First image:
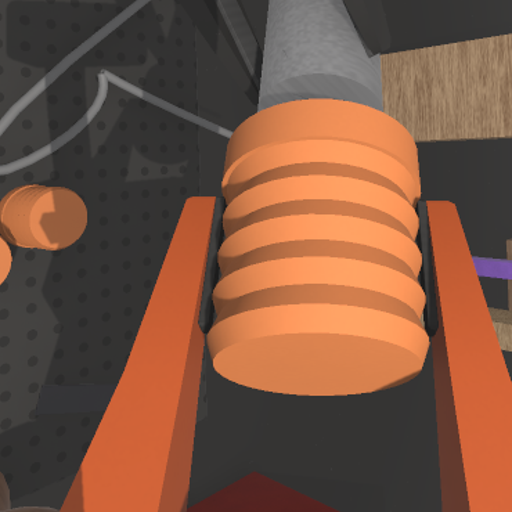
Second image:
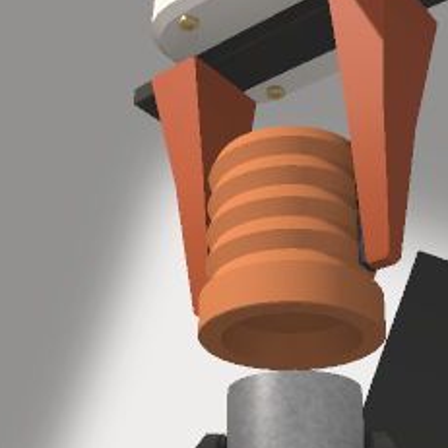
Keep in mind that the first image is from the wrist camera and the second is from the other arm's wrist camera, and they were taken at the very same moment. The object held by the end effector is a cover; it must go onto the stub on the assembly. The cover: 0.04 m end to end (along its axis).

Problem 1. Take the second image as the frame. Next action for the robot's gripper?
It's lined up and straight, so push it straight on.
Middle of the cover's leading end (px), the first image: x=322, y=159
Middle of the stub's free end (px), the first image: x=320, y=116
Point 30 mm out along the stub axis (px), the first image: x=317, y=248
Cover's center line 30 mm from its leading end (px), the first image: x=319, y=307
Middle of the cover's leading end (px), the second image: x=292, y=340
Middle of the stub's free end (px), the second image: x=294, y=392
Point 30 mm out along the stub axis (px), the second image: x=293, y=253
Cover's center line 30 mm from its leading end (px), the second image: x=290, y=208
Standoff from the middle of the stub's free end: 10.9 mm
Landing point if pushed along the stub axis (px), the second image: x=292, y=392
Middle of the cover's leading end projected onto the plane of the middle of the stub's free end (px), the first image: x=323, y=116
